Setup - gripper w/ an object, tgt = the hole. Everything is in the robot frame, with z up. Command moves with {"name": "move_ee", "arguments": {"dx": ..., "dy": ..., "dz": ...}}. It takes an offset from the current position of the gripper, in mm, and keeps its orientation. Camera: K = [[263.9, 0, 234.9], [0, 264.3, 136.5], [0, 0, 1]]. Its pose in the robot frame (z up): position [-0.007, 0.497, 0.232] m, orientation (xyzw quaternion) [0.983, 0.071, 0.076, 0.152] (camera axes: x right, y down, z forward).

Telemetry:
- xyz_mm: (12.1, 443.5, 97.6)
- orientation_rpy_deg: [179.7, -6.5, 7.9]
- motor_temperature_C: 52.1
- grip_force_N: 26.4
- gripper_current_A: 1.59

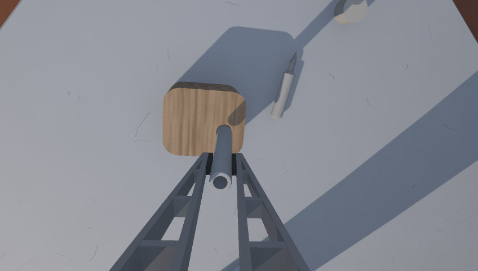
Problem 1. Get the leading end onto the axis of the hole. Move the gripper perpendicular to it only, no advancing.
{"name": "move_ee", "arguments": {"dx": 0.9, "dy": -1.9, "dz": 0.0}}

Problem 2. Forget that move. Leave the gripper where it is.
{"name": "move_ee", "arguments": {"dx": 0.0, "dy": 0.0, "dz": 0.0}}
